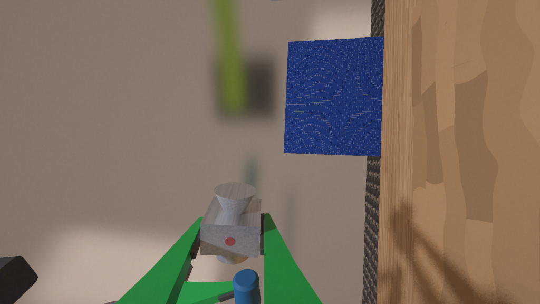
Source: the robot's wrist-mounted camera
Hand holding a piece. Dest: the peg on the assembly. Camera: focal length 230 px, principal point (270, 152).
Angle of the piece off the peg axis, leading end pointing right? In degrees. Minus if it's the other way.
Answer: -8.0
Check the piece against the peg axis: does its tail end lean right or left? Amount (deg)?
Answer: 8.0° right
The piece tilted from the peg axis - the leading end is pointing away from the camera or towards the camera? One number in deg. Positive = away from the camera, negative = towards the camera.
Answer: -4.1
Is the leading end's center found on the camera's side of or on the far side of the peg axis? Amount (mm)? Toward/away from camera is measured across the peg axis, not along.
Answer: 5.1 mm to the far side
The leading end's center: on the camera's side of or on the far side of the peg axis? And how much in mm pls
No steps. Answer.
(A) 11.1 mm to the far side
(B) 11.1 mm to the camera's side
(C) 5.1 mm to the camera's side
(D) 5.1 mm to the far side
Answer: D
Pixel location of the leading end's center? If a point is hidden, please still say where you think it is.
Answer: (232, 252)
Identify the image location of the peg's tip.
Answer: (245, 277)
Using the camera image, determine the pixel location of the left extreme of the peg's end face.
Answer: (235, 279)
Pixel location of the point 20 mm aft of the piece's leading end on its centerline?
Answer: (233, 225)
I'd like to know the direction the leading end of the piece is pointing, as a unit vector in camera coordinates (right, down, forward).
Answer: [-0.07, 0.97, 0.24]
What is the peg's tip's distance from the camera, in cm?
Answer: 17.2 cm
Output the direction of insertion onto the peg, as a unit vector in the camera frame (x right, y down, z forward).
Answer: [0.05, 0.94, 0.34]
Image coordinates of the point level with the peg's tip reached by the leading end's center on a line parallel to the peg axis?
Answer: (235, 273)
